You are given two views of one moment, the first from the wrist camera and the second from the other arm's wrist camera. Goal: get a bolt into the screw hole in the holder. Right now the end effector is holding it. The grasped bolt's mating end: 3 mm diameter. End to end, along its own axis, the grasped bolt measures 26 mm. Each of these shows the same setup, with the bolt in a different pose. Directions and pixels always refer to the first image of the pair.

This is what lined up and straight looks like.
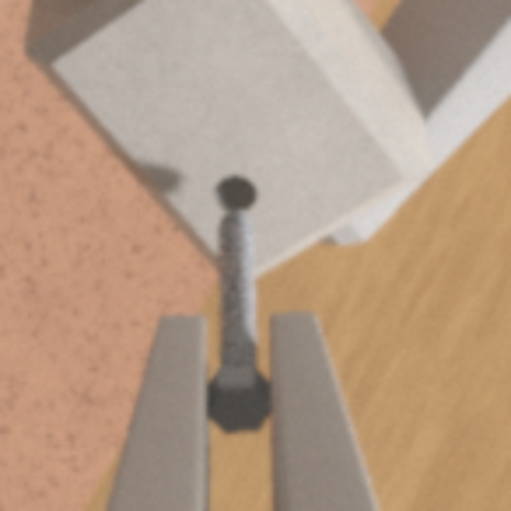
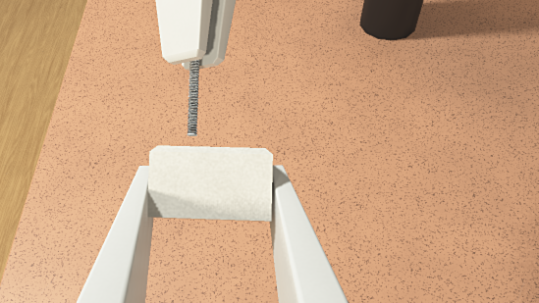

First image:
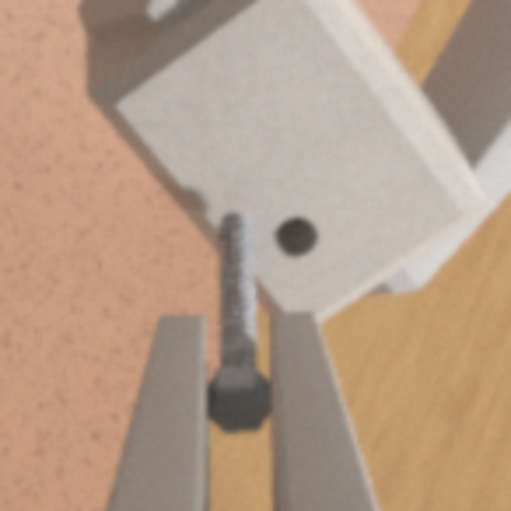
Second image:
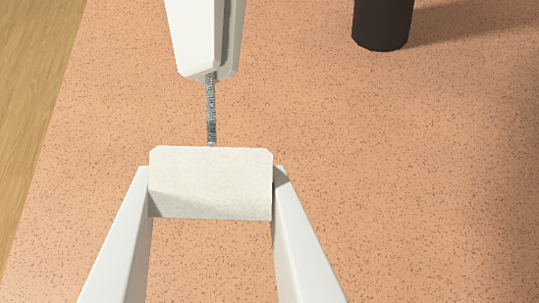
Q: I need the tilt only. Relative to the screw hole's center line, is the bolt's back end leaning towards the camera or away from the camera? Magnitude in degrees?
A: away, 7 deg

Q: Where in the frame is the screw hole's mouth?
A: (296, 237)

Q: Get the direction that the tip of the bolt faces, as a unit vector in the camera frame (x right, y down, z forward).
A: [0.01, -0.60, 0.80]

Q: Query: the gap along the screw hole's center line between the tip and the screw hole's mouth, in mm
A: 3.0 mm

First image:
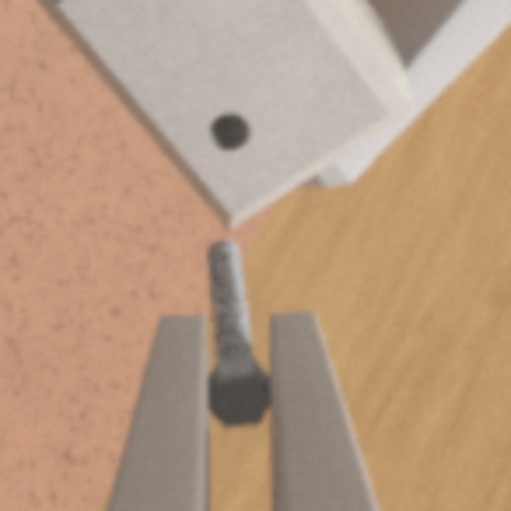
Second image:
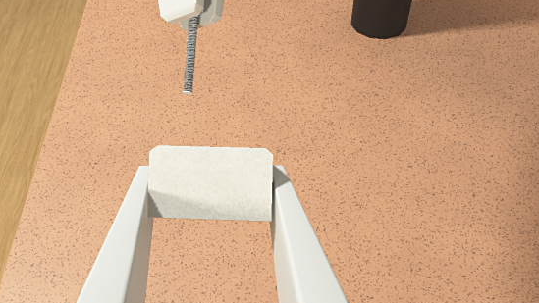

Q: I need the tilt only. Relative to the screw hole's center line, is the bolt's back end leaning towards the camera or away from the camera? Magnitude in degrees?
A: towards, 4 deg

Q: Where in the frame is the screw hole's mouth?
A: (229, 132)

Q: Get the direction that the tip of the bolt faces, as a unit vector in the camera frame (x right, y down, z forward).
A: [-0.03, -0.48, 0.88]

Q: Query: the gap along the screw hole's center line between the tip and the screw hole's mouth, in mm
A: 17.7 mm

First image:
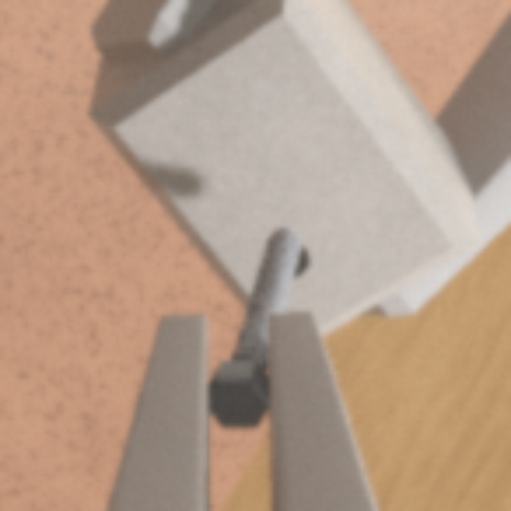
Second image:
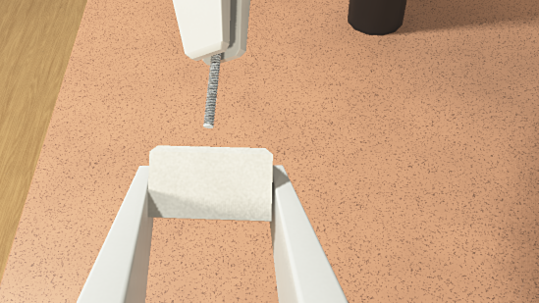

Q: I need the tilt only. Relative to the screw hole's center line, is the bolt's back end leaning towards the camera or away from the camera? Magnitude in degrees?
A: away, 1 deg

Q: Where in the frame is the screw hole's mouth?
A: (288, 260)

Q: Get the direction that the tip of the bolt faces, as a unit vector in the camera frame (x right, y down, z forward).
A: [0.18, -0.53, 0.83]

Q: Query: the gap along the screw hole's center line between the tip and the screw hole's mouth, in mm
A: 7.0 mm

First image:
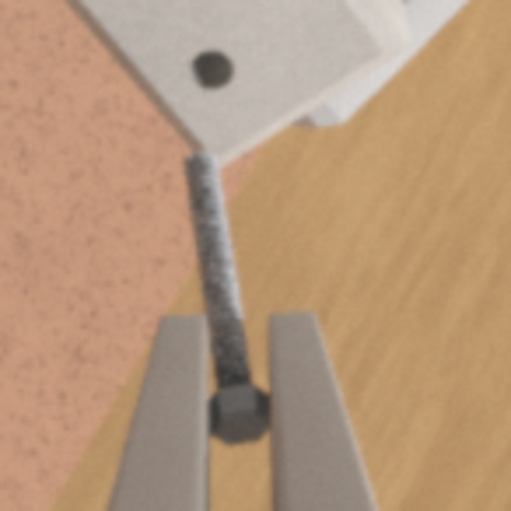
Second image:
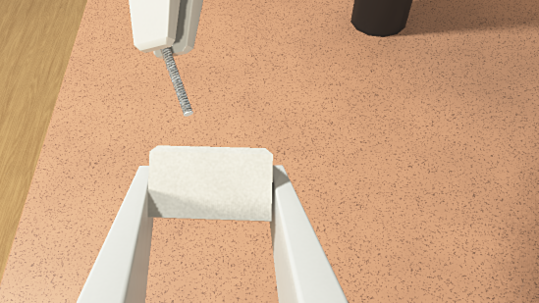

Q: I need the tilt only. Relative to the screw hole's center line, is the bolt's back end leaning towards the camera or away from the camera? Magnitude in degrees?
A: away, 21 deg

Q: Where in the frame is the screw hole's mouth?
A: (211, 70)

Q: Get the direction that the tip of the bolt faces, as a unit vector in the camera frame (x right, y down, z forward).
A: [-0.12, -0.84, 0.52]

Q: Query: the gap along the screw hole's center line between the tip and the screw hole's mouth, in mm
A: 11.5 mm

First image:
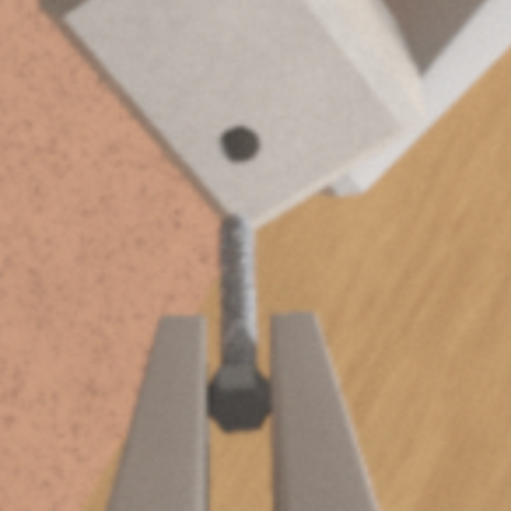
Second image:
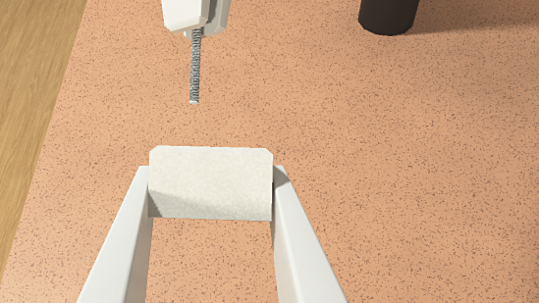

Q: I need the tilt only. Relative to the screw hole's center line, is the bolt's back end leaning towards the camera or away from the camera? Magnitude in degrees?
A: 0 deg

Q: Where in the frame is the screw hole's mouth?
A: (239, 144)

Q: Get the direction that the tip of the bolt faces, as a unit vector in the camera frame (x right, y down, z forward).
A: [0.01, -0.59, 0.81]

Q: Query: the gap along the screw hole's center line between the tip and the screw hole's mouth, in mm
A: 14.2 mm
